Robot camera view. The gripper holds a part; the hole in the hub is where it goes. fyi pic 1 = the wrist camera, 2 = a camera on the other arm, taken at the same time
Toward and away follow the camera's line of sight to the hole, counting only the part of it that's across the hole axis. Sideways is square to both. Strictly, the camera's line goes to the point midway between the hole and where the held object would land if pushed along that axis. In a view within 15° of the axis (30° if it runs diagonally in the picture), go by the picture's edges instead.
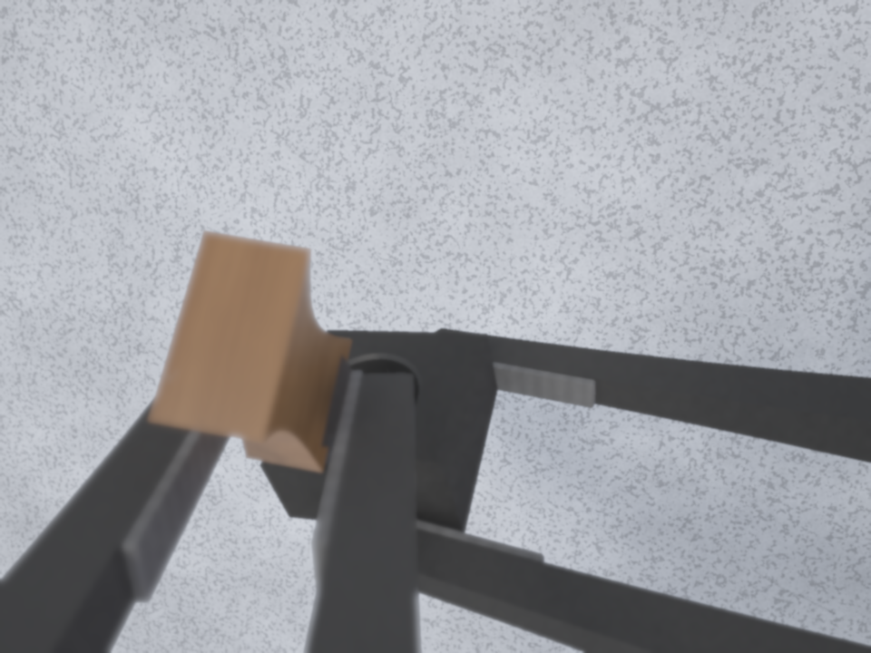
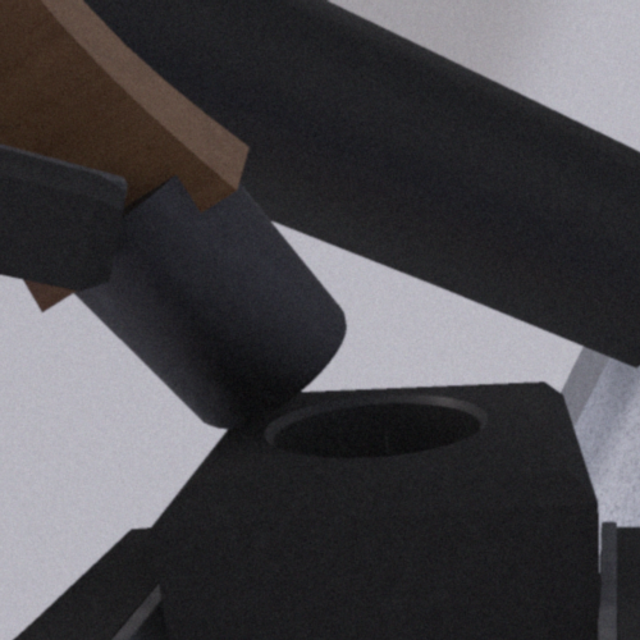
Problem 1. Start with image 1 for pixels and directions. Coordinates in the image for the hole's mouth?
(366, 393)
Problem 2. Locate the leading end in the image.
(319, 415)
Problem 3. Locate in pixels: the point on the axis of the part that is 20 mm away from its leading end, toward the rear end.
(293, 390)
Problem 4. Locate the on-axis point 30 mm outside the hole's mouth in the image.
(310, 241)
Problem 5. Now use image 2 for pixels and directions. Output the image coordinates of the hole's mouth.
(378, 423)
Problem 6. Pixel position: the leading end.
(277, 368)
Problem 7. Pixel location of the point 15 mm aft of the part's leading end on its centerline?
(150, 228)
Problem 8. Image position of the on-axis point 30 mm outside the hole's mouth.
(344, 40)
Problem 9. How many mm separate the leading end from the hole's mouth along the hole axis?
4.2 mm
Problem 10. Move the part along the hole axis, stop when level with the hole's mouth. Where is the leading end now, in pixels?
(283, 415)
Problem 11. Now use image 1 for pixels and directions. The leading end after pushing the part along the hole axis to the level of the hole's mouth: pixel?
(327, 433)
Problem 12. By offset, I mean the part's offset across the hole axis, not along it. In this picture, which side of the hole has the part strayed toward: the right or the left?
It has strayed toward the left.
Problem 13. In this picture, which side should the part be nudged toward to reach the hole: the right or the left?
It should be nudged toward the right.
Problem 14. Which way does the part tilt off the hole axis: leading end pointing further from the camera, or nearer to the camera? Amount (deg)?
34° further
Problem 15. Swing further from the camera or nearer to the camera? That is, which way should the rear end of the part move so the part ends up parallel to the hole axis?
Further
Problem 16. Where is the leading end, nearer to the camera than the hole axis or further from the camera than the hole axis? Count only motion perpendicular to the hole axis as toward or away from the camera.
Nearer
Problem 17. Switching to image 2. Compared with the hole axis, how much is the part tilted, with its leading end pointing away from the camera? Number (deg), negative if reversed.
13
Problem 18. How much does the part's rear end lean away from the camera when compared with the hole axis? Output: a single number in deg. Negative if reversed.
-13
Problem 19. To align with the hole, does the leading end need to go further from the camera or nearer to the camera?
Nearer
